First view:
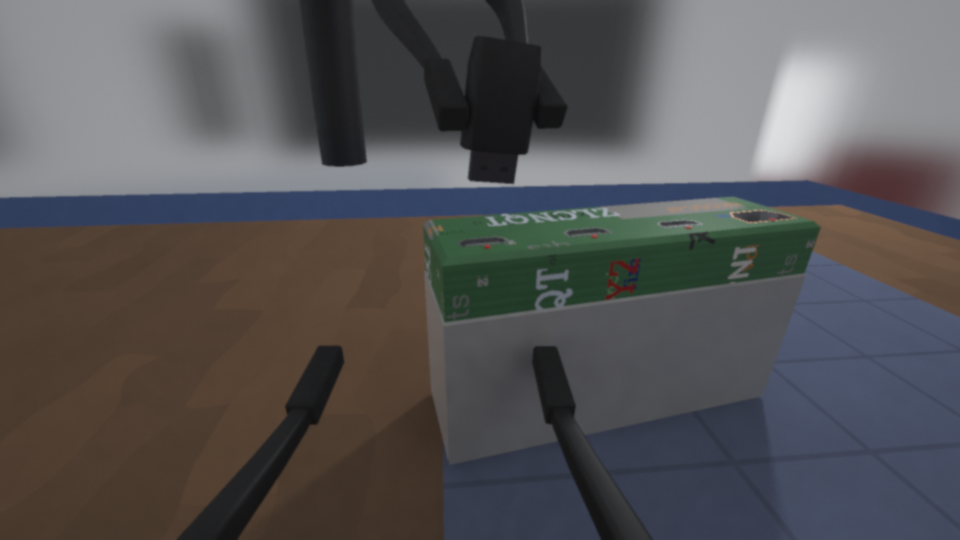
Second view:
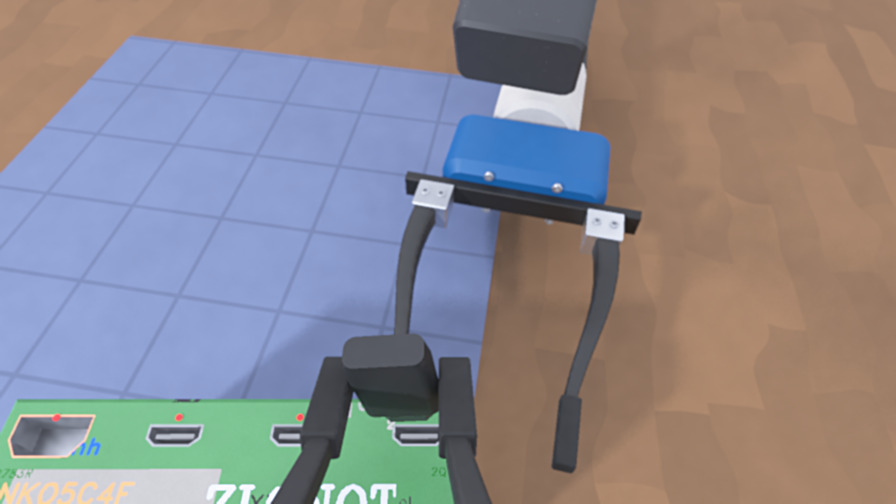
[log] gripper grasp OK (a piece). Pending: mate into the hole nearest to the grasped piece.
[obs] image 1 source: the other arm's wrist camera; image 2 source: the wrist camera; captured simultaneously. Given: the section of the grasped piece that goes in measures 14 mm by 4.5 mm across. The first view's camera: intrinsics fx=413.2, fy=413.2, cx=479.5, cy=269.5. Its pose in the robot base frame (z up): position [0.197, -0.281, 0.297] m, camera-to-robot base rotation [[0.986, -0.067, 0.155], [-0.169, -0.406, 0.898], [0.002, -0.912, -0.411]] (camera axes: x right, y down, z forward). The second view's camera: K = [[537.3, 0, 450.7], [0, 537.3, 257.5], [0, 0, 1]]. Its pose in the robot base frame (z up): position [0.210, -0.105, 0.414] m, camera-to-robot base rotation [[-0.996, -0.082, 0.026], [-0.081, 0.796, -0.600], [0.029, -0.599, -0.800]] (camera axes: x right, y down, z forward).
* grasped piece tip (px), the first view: (490, 181)
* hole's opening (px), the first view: (482, 241)
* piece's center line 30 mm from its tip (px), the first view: (504, 72)
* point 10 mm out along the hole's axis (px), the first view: (482, 210)
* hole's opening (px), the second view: (419, 435)
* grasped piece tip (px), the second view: (409, 413)
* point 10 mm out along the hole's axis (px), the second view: (418, 423)
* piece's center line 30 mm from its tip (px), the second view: (389, 365)
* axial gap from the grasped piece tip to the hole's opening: 18.9 mm
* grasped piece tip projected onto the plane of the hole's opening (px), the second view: (411, 436)
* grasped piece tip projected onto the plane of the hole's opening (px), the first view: (489, 240)
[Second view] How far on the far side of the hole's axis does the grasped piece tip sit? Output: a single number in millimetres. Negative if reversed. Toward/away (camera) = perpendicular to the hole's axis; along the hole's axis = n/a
-0.2
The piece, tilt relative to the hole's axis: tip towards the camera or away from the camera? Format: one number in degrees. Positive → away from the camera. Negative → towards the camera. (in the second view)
-1
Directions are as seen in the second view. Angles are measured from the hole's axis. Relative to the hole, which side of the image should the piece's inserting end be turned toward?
Left
